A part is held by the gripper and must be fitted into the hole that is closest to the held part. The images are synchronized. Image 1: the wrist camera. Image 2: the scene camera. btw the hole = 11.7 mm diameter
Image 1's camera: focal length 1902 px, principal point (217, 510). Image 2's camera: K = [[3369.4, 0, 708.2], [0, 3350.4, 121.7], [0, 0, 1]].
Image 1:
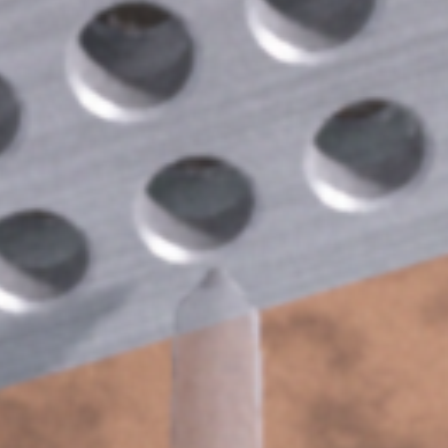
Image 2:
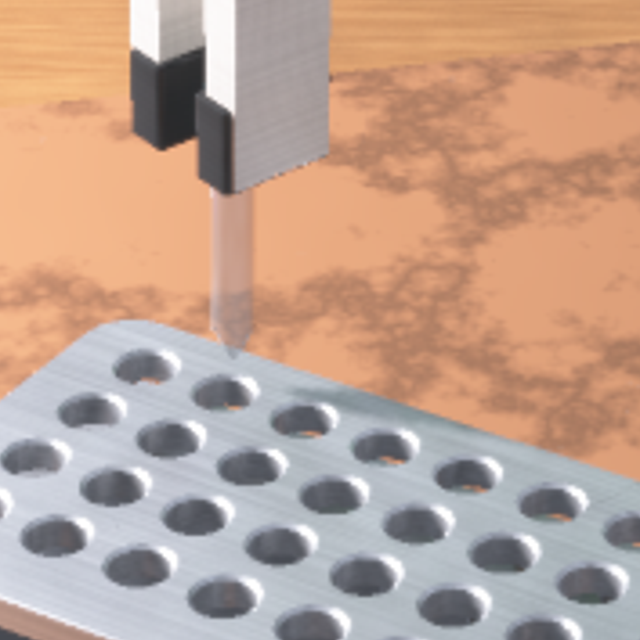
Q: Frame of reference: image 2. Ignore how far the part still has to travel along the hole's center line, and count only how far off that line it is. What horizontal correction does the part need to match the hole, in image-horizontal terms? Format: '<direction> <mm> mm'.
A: left 2.0 mm

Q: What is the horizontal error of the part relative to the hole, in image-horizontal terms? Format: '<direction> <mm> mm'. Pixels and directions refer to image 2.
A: right 2.0 mm

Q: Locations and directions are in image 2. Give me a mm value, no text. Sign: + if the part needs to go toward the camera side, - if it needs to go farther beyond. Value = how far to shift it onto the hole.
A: 3.4

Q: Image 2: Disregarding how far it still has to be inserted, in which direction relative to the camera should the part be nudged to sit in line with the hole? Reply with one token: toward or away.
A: toward

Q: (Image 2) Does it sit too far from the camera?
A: Yes.

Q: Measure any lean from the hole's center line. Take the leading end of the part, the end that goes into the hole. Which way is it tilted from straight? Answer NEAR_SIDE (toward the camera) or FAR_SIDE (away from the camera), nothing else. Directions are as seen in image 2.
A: FAR_SIDE
